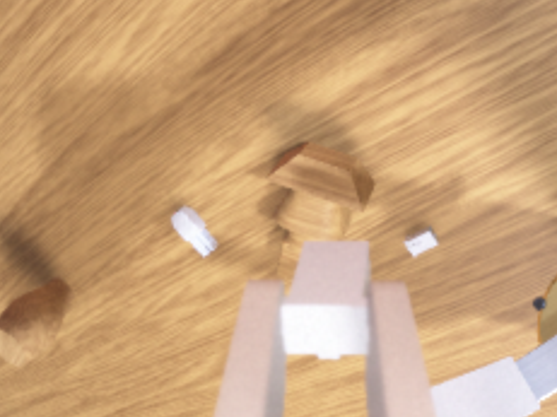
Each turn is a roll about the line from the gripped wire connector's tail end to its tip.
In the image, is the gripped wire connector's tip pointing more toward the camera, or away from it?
away
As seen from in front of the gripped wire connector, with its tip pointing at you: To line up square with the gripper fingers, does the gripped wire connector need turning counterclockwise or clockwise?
counterclockwise
